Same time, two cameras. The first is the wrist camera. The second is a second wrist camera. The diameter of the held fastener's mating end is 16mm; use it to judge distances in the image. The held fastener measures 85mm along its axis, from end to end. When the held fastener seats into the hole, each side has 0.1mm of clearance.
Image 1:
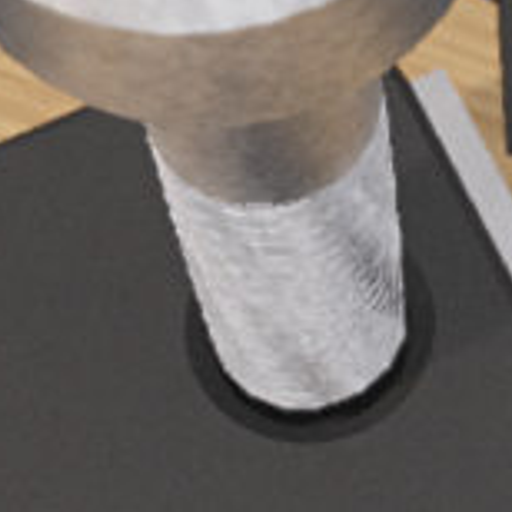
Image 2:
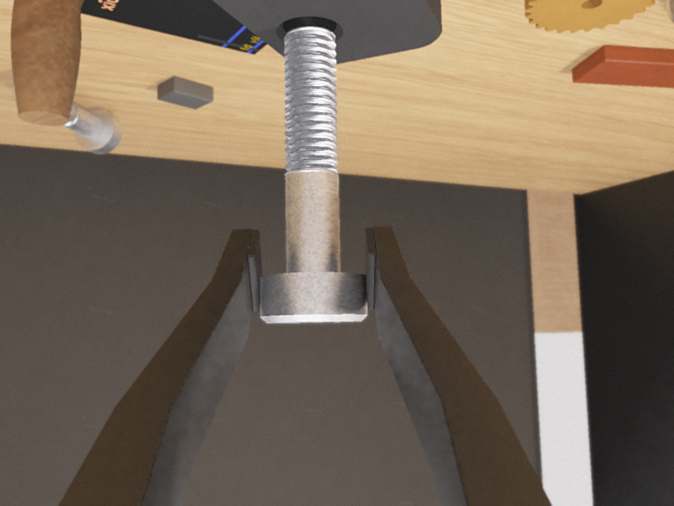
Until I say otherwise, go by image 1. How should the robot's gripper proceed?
It's lined up and straight, so slide it straight in.
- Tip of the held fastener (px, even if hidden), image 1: (309, 318)
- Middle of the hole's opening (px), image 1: (310, 324)
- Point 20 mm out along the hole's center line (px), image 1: (291, 233)
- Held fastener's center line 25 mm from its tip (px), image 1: (284, 201)
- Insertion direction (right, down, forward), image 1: [-0.05, 0.37, 0.93]
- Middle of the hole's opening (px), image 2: (309, 32)
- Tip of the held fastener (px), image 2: (309, 36)
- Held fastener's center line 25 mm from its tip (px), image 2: (311, 117)
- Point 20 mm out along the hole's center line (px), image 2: (310, 96)
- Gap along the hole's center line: 1.3 mm
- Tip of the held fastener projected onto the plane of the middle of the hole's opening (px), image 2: (309, 32)
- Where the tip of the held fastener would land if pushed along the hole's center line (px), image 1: (310, 323)
